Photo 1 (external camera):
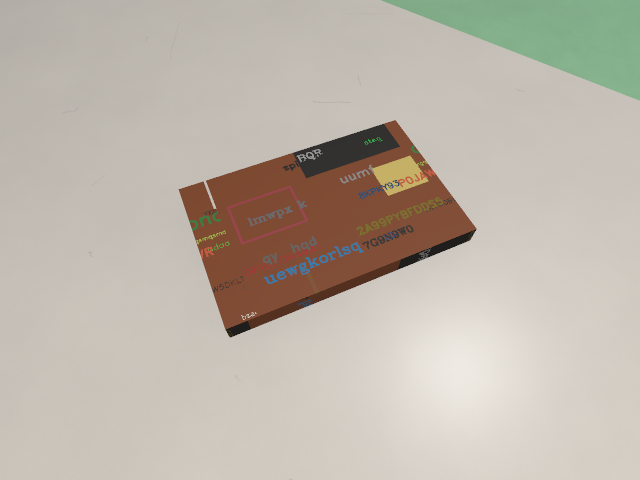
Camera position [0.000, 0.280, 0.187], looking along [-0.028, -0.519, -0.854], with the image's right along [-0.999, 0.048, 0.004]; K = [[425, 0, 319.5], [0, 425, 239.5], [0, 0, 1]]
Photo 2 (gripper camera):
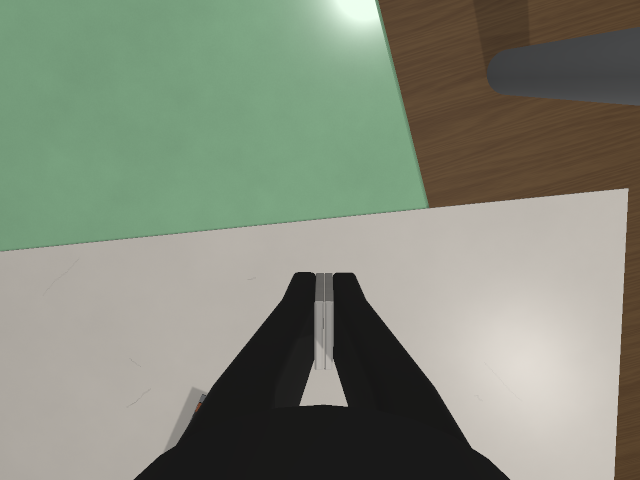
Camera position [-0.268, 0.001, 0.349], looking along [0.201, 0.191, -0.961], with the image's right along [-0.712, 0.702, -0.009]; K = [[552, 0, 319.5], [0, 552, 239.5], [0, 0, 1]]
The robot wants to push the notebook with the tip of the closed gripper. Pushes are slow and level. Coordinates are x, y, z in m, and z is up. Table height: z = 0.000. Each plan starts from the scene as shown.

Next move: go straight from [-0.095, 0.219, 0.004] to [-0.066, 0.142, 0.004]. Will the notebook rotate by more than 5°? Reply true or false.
true

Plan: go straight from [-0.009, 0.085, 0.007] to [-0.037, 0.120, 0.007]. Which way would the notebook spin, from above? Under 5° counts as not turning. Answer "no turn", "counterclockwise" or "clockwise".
clockwise

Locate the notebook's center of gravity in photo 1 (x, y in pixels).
[323, 214]

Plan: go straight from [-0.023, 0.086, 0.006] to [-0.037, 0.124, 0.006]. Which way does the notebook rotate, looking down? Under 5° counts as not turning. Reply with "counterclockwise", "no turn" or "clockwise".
clockwise

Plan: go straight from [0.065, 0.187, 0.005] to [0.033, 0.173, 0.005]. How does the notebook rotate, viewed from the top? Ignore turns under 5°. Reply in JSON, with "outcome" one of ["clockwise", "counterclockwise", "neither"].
{"outcome": "neither"}

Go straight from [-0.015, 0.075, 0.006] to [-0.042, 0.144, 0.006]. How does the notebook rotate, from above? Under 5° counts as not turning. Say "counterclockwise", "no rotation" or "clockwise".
clockwise

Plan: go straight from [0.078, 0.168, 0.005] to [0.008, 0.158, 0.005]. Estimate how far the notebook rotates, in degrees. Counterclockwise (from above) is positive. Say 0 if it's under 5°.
0

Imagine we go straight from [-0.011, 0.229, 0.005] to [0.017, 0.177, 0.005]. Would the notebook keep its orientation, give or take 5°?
No.

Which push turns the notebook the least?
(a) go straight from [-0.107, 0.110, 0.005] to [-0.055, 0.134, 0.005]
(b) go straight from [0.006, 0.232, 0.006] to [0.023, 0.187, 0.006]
(a)

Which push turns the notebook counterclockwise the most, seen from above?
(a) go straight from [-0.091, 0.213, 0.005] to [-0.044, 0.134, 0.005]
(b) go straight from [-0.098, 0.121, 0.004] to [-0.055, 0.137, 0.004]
(a)
